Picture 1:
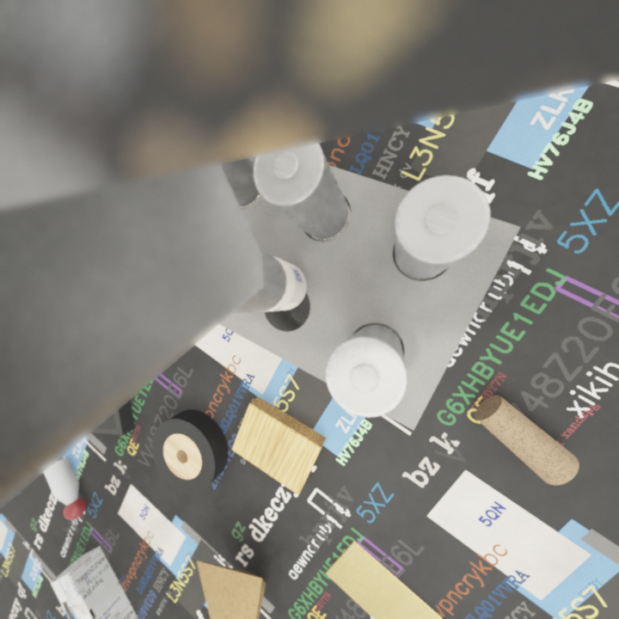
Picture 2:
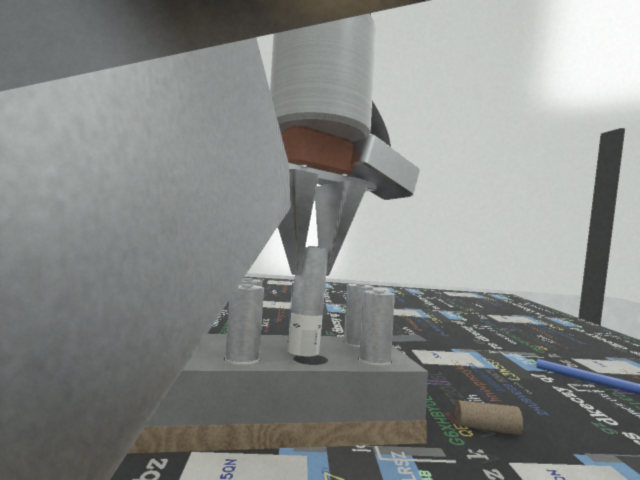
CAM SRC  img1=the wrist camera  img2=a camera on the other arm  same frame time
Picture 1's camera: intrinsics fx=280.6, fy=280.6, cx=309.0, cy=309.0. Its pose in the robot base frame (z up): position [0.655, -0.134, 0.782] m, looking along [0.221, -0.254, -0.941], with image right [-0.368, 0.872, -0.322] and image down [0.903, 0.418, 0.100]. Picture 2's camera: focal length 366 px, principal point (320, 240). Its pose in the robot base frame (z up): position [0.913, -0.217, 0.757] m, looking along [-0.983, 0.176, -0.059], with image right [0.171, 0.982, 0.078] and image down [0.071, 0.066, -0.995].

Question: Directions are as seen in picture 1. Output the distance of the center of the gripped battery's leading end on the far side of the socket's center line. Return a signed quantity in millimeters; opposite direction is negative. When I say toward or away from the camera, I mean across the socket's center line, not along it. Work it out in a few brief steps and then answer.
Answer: Picture 1: tip at (284, 286), socket at (286, 306)
Picture 2: tip at (303, 352), socket at (310, 359)
Let g be the gap along the axis, d the offset away from picture 1's camera, and s the offset downward in picture 1
s ≈ -8.9 mm
In picture 1 it looks 0.8 mm out along the axis: 0.37 g + 0.93 d + 0.09 s = 0.8
In picture 2 it looks 4.2 mm out along the axis: 0.96 g - 0.15 d - 0.25 s = 4.2
Solving: g = 2.2 mm, d = 0.9 mm
Final answer: +0.9
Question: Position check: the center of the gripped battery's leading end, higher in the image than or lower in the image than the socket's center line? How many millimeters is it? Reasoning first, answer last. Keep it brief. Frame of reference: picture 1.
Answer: Tip at (284, 286), socket at (286, 306)
Gap along the axis ≈ 2.2 mm
Pushed straight in, it lands at (285, 286)
Its miss has a component of 19.7 px toward the top of the picture
Scale that way ≈ 2.21 px/mm
Offset = 19.7 / 2.21 = 8.9 mm
Final answer: 8.9 mm higher
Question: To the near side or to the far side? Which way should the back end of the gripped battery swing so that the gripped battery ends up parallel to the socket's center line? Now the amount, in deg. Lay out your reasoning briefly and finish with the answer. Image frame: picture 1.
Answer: Tip at (284, 286)
20 mm back along its center line: (265, 283)
If it were straight, that would be at (264, 283)
The difference has a component of 1.7 px to the near side
At about 2.41 px/mm, that's 1.7 / 2.41 = 0.7 mm
Its back end leans asin(0.7 / 20) = 2° that way, so its tip points to the far side
Final answer: 2° to the far side
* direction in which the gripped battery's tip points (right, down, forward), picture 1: [0.25, -0.02, 0.97]
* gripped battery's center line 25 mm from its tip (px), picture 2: (306, 314)
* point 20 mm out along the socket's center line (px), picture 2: (312, 328)
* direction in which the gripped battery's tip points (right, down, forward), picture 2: [-0.09, 0.99, -0.05]
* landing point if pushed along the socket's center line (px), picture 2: (303, 355)
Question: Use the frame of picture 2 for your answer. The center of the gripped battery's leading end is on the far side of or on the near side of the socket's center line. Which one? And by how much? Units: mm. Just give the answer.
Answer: 7.3 mm to the far side
